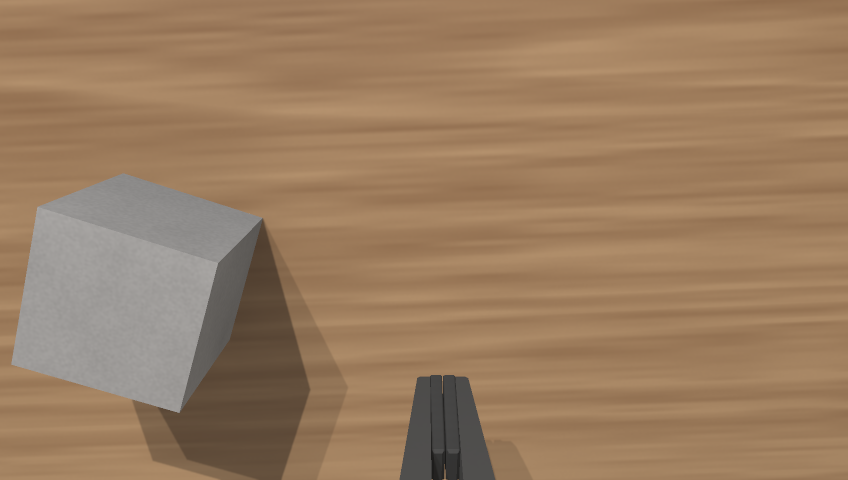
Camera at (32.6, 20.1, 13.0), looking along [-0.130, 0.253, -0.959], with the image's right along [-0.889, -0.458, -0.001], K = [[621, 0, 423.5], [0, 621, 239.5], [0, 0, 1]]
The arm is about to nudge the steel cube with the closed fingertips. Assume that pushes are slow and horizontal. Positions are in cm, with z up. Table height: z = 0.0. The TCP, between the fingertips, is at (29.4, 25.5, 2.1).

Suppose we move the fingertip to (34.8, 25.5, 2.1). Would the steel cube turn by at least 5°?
Yes.

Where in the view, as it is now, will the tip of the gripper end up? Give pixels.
(182, 267)

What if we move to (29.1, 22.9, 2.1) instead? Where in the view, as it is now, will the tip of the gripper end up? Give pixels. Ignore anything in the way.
(521, 281)
